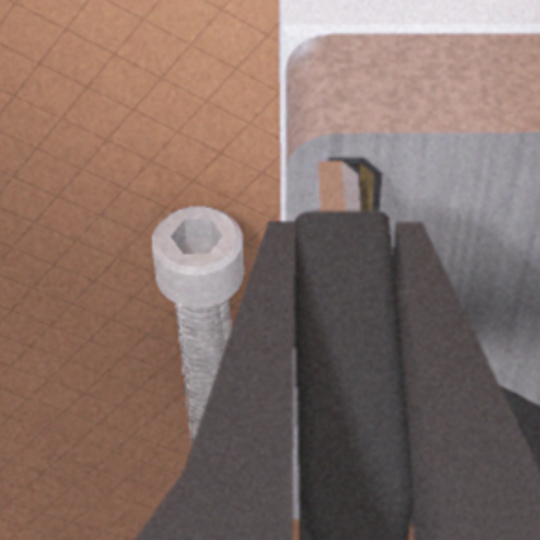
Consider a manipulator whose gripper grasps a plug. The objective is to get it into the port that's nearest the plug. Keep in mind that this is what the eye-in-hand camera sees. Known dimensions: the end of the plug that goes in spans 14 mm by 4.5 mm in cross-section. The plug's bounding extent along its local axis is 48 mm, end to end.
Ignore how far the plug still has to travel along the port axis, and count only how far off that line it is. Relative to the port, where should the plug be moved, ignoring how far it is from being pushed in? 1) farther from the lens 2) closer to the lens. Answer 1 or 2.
1

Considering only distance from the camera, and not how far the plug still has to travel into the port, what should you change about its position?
Move it farther from the camera

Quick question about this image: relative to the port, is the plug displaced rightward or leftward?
It's displaced leftward.

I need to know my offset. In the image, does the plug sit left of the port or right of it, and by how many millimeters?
Left of it, 2.1 mm

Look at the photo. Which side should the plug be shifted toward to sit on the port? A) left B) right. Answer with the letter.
B
